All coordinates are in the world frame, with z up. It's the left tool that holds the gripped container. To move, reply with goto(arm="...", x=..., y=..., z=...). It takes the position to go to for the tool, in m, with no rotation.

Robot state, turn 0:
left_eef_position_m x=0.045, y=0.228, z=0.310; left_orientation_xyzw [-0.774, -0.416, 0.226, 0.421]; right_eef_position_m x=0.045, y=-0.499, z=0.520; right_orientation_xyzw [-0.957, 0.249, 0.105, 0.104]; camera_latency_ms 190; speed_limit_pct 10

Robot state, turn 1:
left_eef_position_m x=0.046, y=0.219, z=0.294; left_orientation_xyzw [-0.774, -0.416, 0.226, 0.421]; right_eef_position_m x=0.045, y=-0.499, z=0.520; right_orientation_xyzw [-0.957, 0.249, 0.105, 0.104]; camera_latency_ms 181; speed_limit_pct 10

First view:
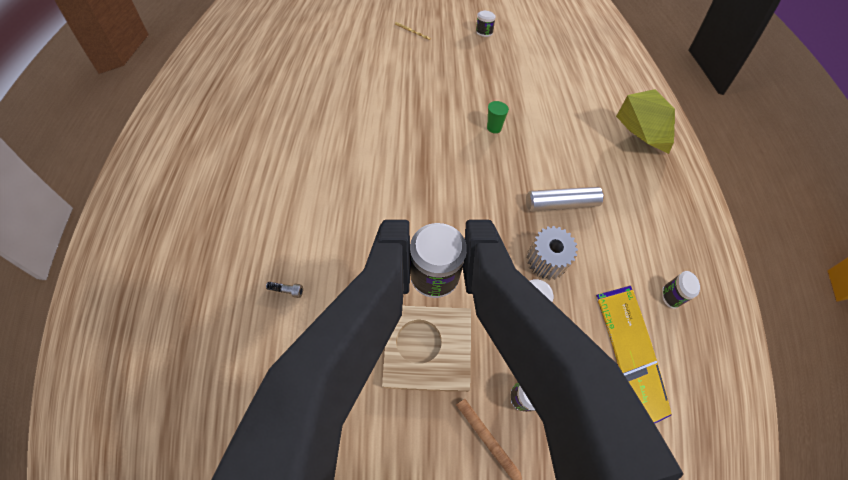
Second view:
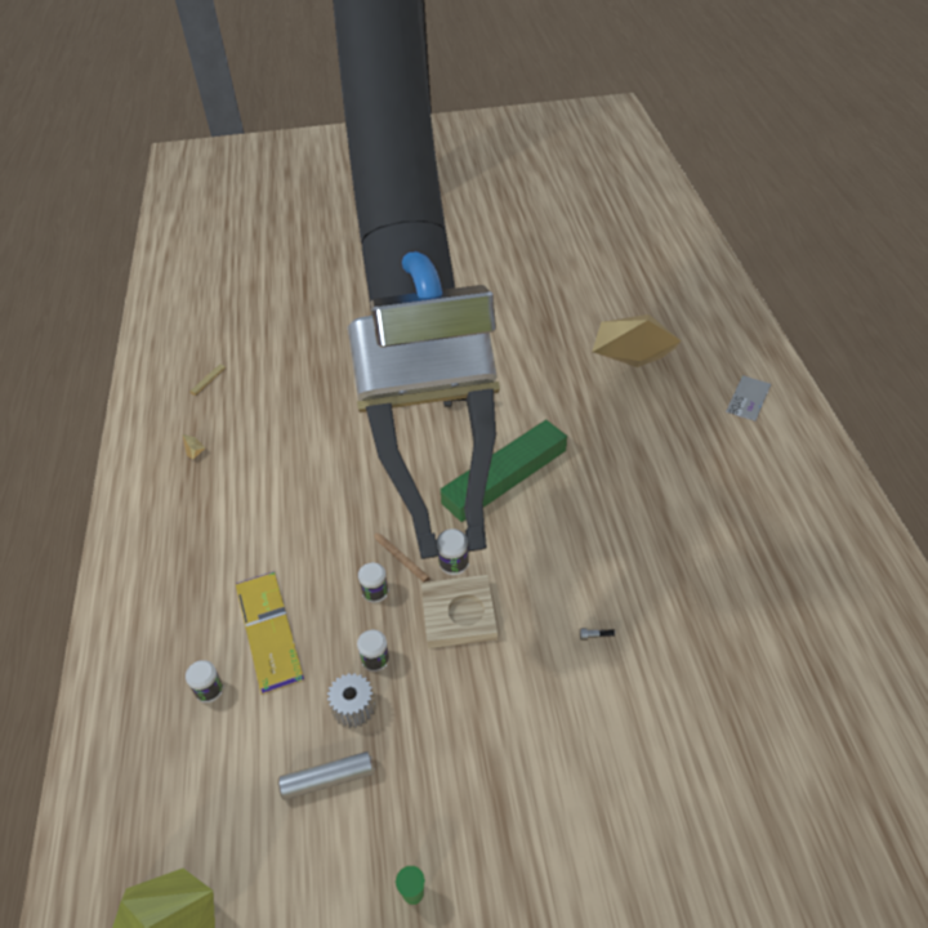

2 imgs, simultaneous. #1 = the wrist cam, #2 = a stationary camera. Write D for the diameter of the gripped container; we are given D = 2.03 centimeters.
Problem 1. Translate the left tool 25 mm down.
goto(arm="left", x=0.046, y=0.219, z=0.269)
